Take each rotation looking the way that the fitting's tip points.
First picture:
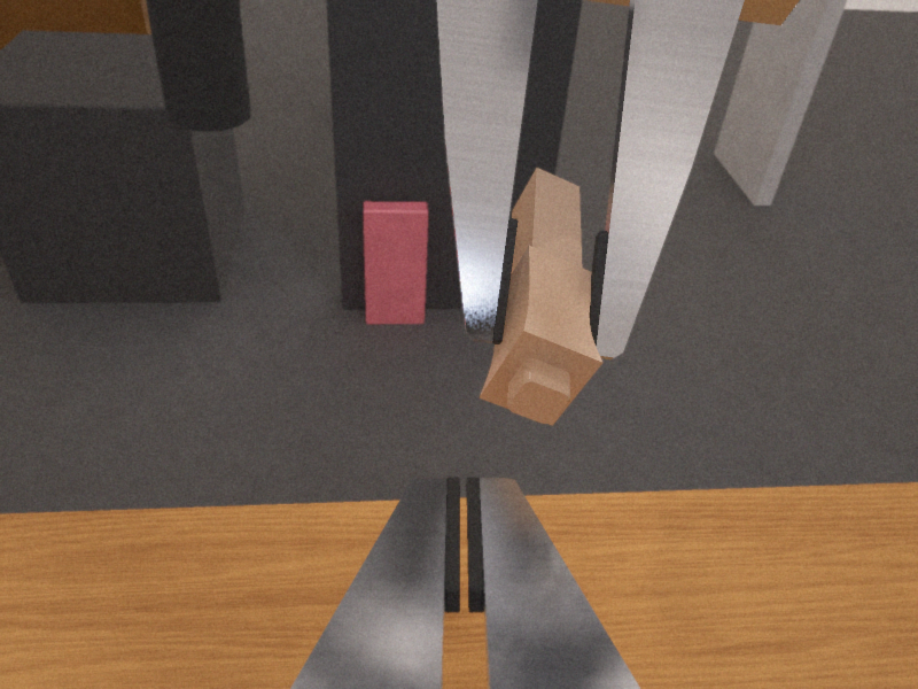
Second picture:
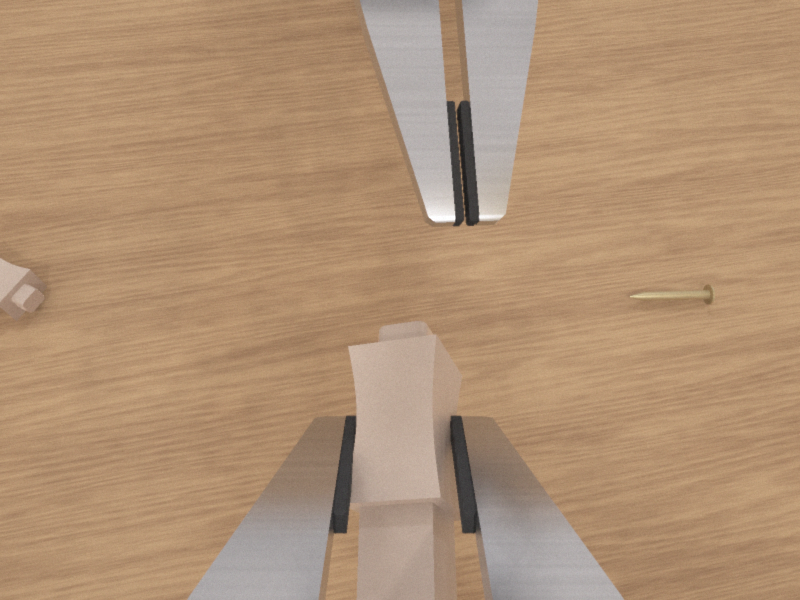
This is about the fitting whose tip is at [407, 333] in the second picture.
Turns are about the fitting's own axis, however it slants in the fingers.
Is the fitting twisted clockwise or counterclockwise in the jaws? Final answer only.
Counterclockwise
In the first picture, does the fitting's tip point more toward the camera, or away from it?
Toward
